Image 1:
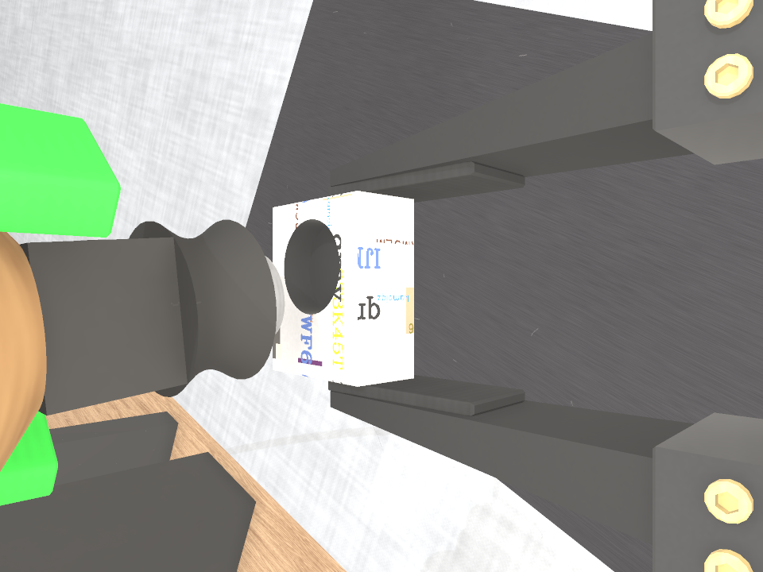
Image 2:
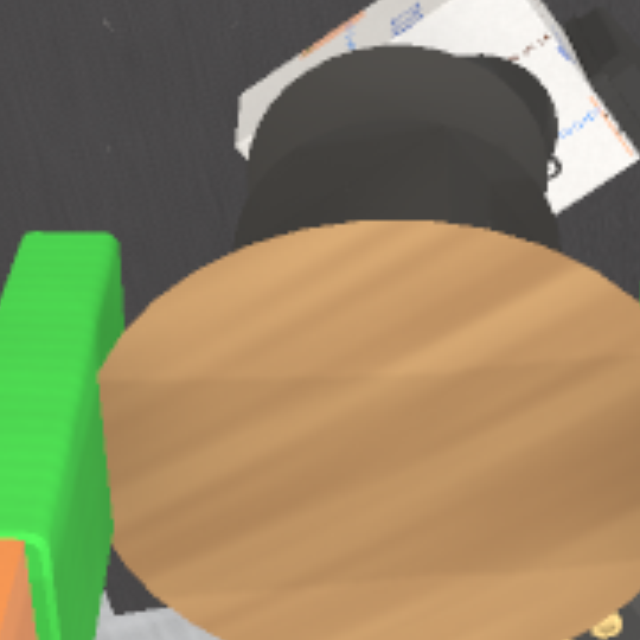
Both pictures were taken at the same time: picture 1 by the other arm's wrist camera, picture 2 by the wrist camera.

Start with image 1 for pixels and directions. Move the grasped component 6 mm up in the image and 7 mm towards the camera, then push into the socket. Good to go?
No. Tilt the grasped component's tail end 6 deg up in the image and 3 deg away from the camera, pivoting on its tip. Then make that move, and guide it straight in.
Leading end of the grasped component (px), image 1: (258, 296)
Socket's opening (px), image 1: (310, 266)
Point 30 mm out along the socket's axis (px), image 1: (170, 262)
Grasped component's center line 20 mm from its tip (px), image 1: (167, 308)
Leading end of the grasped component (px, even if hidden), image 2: (397, 147)
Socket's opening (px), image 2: (473, 134)
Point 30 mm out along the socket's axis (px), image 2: (501, 257)
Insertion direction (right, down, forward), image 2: [0.00, -0.32, 0.95]
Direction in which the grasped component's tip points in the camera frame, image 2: [0.05, -0.40, 0.91]
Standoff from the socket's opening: 8 mm
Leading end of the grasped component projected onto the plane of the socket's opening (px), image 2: (394, 118)
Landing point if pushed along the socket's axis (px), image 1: (291, 296)

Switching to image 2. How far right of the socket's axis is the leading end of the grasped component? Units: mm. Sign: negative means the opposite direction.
-9
